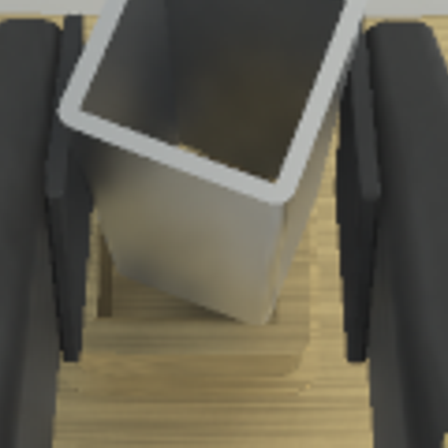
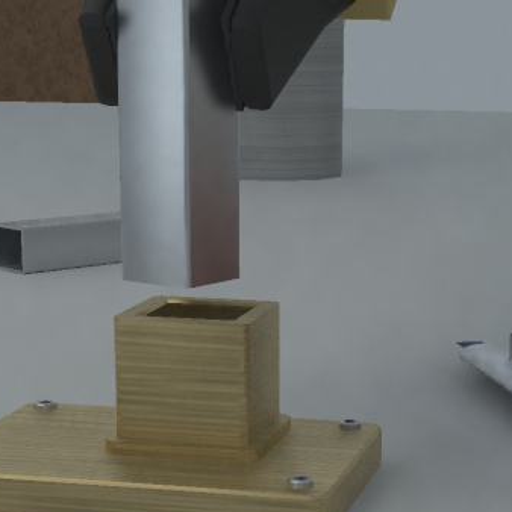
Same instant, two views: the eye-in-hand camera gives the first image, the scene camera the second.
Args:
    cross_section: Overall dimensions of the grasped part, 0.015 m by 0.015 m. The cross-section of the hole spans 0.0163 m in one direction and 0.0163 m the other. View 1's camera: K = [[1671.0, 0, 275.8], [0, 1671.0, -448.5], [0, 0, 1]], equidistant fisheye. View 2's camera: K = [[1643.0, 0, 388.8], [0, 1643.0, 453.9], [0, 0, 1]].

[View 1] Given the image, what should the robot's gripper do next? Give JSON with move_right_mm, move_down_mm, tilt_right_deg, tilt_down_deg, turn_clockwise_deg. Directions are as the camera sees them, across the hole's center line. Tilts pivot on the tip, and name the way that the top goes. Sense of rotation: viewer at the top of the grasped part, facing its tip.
{"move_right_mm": -3.2, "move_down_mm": -0.2, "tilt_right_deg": 0, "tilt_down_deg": 0, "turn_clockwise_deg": -21}

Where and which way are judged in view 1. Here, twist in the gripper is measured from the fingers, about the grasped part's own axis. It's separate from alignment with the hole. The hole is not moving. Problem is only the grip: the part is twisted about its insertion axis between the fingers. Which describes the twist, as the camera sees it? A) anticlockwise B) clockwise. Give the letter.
B
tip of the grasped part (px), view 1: (217, 227)
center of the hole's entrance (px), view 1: (184, 234)
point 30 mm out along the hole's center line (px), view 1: (176, 166)
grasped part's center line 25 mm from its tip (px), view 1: (216, 169)
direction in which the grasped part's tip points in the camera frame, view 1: [-0.03, 0.56, 0.83]
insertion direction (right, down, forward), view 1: [-0.03, 0.56, 0.83]
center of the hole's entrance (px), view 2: (199, 309)
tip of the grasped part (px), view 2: (181, 278)
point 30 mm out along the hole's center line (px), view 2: (197, 133)
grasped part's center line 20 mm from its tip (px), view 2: (179, 161)
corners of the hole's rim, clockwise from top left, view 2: (138, 315), (168, 299), (256, 304), (231, 319)
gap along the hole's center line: 5.2 mm
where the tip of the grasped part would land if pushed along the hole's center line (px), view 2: (181, 308)
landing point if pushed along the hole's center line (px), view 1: (218, 237)

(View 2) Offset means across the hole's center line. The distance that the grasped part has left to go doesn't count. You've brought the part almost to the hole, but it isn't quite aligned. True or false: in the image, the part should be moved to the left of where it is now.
False

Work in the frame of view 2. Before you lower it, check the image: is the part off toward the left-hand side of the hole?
Yes
